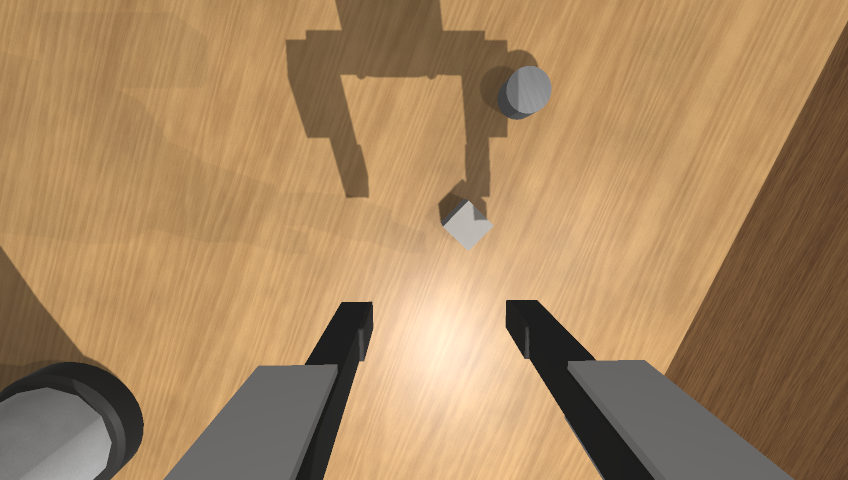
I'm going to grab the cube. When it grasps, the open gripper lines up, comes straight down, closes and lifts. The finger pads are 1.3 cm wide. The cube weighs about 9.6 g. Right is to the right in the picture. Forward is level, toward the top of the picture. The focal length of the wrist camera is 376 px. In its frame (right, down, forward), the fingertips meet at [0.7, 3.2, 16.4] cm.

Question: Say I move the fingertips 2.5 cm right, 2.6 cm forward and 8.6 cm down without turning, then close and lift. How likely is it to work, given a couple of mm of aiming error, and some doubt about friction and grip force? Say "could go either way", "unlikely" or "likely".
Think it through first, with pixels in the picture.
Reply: Open fingertips: [425, 228] and [514, 227]
Their height above the table: 0.5 cm
Way in: clear.
The fingers overlap it by 1.7 cm from their tips.
Width at the pads: 3.0 cm
Once gripped, the pads press on it head-on.
Weight: about 9.6 g
Center of mass: [466, 223], 0.3 cm horizontally from the middle of where it's gripped
The pads can hold that.
Answer: likely
